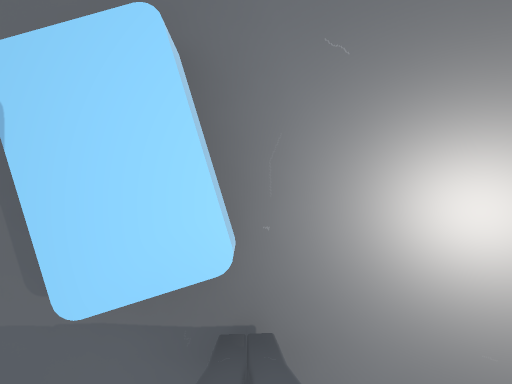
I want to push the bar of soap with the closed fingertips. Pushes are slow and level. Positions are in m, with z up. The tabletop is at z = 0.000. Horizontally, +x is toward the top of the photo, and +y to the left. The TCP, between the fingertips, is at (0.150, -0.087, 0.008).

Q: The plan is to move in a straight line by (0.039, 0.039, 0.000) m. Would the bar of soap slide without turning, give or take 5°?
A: No
